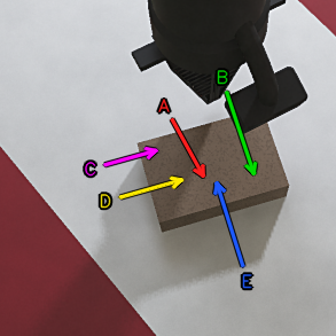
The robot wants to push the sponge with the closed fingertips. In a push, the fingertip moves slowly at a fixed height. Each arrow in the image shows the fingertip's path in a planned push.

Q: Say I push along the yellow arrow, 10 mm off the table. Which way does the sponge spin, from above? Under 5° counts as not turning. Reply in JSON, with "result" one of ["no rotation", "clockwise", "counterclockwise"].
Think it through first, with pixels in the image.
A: The push goes from (120, 197) to (181, 180).
In the image, it goes mostly right.
The center of mass is at (212, 170).
The push's line passes through the center of mass.
Pushing right, through the center of mass, slides it with almost no turn.
Answer: {"result": "no rotation"}
